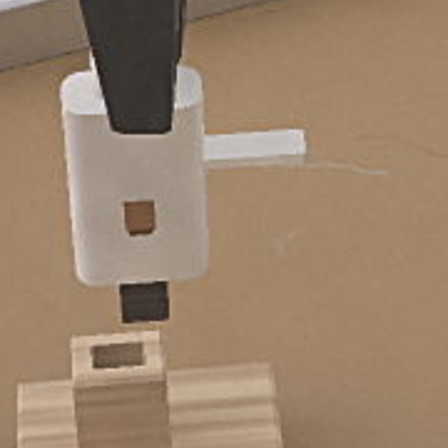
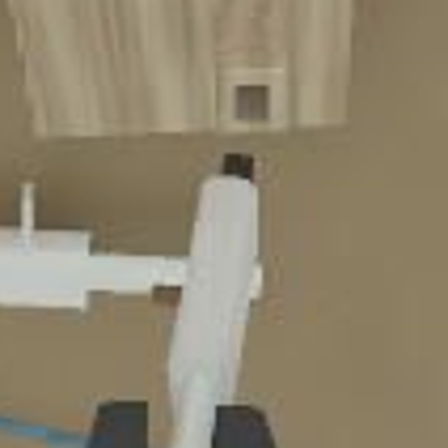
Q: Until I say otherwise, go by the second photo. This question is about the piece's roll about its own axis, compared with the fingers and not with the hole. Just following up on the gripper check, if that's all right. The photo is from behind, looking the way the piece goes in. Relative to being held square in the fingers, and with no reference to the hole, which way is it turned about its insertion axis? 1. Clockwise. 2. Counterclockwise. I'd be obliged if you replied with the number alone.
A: 2

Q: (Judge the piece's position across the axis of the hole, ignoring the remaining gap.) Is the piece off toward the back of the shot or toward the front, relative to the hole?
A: Toward the back

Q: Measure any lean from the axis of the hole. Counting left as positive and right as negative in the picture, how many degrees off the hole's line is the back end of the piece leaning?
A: 9°

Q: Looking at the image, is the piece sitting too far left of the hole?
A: Yes

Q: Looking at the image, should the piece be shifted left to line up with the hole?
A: No
